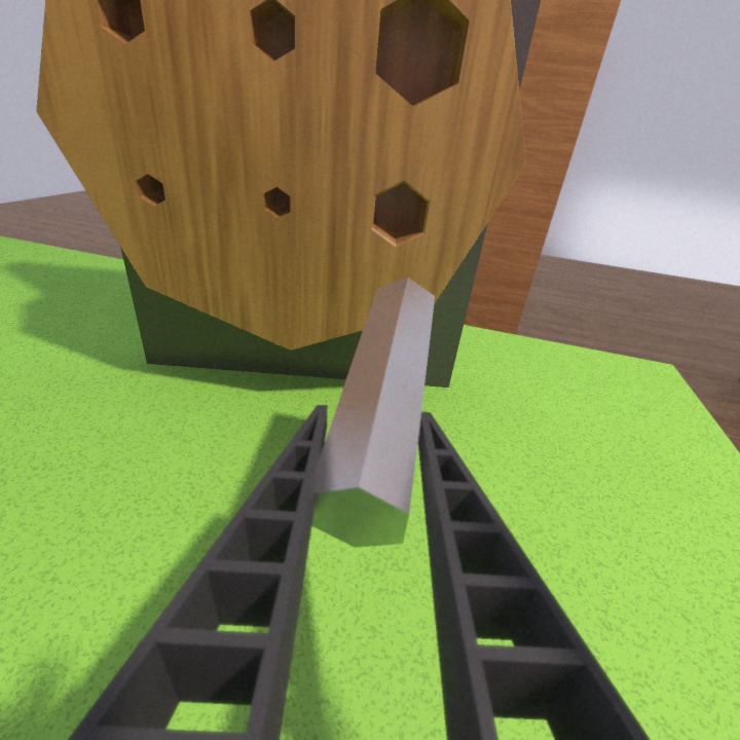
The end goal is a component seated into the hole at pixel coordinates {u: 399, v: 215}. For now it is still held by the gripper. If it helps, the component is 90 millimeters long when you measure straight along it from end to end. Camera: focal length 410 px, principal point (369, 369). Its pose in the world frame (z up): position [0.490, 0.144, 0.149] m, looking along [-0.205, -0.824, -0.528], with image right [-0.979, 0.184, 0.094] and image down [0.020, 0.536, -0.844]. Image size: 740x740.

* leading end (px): (404, 306)
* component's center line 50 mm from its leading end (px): (384, 394)
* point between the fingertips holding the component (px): (373, 418)
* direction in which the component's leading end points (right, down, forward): [0.18, -0.63, 0.75]
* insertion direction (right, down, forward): [0.00, -0.53, 0.85]
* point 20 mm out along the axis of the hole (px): (402, 225)
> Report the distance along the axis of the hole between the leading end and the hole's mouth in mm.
Hard to tell from nearly end-on: roughly 29 to 49 mm. A side view would settle it.
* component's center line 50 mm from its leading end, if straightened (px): (416, 377)
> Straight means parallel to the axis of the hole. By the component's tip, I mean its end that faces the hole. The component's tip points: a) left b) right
b
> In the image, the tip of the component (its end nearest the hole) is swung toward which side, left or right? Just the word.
right
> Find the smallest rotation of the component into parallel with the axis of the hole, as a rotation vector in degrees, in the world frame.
[9, -2, 9]
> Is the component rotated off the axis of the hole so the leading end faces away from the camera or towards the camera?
towards
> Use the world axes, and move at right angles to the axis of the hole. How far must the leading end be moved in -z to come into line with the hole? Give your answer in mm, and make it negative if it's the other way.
-25.3
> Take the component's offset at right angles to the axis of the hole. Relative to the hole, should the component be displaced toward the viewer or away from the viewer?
Toward the viewer
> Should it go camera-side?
Yes.
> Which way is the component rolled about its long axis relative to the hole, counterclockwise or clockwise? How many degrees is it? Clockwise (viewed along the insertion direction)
counterclockwise, 2°
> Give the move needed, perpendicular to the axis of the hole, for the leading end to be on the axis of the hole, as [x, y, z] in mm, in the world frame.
[2.5, -0.5, 25.3]
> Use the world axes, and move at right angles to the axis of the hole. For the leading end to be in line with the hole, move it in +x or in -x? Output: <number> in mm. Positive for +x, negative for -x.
2.5
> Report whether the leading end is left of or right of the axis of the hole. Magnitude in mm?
left, 6.1 mm
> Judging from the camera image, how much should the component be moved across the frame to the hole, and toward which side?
6.1 mm toward the right
